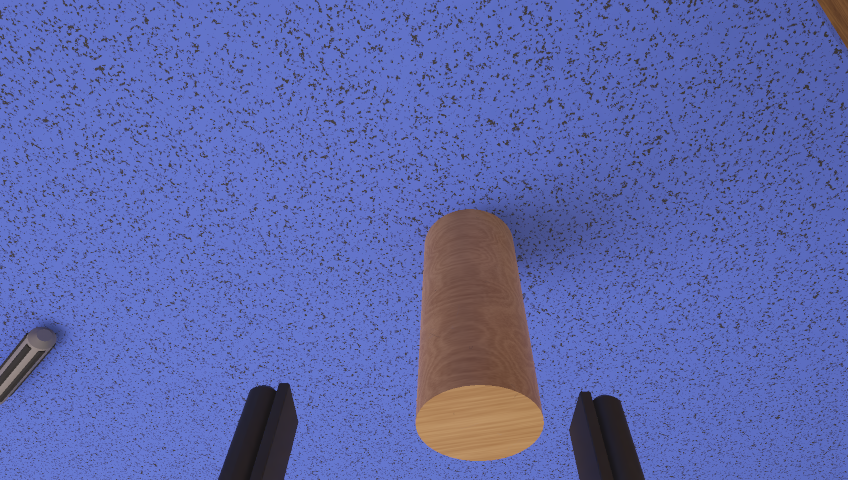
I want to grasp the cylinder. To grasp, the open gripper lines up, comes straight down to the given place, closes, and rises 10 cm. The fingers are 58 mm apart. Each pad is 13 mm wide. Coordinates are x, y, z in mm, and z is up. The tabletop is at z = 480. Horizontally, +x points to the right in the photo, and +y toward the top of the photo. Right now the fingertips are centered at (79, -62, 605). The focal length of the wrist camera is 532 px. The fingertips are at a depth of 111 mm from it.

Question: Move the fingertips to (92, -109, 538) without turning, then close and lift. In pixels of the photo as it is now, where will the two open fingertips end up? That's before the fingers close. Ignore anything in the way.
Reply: (390, 326) and (551, 330)

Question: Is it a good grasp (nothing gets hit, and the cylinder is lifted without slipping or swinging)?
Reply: Yes.
